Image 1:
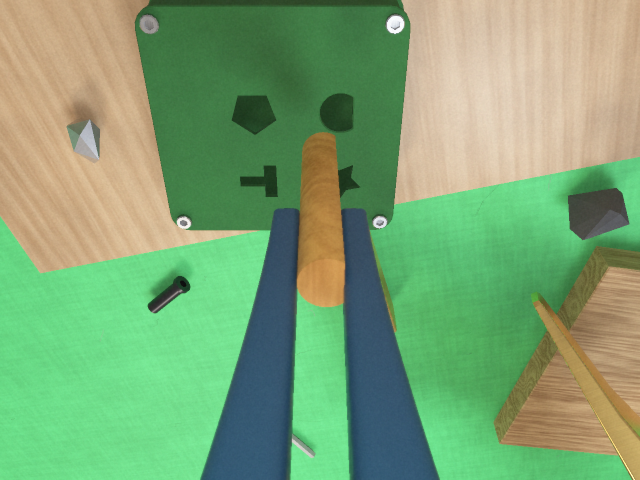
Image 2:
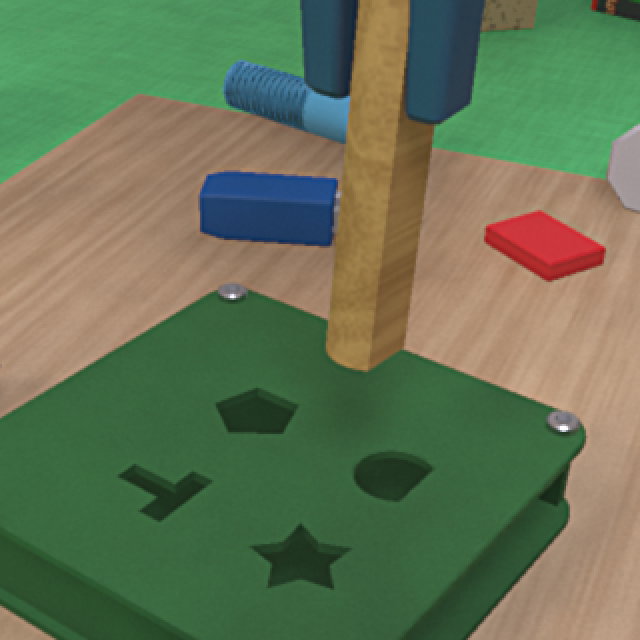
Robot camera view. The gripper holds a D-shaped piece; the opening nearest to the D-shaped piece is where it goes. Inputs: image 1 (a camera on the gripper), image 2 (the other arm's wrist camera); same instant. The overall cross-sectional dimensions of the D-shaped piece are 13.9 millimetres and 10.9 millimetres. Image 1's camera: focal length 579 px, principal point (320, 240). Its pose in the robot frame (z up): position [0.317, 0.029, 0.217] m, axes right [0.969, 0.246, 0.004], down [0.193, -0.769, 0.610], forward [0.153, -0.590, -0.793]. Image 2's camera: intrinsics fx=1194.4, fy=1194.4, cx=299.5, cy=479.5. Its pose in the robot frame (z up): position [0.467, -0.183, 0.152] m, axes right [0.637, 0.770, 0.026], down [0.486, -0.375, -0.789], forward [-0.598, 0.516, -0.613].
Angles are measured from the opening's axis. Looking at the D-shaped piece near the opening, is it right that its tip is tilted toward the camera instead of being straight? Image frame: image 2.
Yes

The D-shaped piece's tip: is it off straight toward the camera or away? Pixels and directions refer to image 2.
Toward, by 3°.

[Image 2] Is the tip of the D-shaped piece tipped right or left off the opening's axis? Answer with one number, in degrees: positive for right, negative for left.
-2

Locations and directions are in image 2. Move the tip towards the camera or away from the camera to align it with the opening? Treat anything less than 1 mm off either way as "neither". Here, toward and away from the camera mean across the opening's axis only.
Towards
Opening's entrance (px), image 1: (340, 113)
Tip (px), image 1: (323, 151)
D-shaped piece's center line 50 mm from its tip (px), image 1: (325, 232)
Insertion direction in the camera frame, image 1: [0.00, -0.61, 0.79]
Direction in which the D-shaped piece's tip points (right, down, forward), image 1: [-0.01, -0.55, 0.84]
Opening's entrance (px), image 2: (395, 474)
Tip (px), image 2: (366, 350)
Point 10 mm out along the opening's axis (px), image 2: (399, 428)
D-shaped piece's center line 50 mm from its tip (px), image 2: (402, 48)
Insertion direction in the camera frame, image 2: [-0.03, 0.79, 0.61]
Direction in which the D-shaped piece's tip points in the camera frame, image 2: [-0.07, 0.82, 0.57]
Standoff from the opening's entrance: 24.6 mm
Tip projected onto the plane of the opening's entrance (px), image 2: (358, 466)
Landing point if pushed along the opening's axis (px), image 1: (322, 119)
